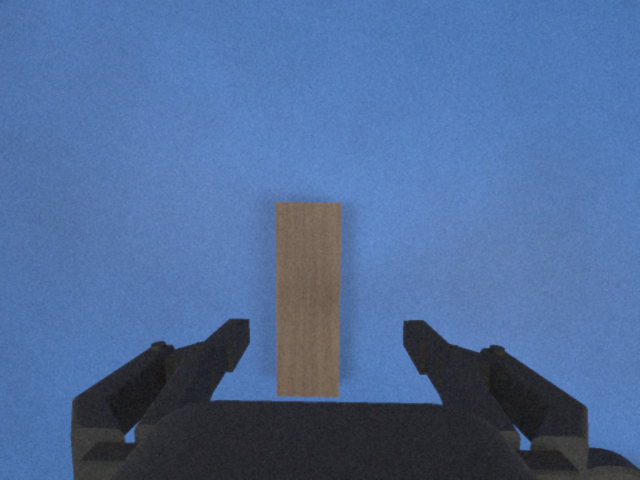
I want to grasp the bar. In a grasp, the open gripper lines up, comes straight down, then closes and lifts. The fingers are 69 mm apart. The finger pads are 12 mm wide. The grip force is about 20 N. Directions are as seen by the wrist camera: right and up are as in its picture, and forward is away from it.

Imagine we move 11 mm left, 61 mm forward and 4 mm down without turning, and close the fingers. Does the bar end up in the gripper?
No.

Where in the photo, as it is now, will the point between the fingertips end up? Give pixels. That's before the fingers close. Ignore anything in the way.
(307, 310)

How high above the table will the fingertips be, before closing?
32 mm

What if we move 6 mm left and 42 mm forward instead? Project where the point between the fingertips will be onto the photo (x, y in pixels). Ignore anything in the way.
(313, 310)

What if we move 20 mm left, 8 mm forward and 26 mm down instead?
(283, 381)

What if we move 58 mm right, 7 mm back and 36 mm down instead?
(462, 421)
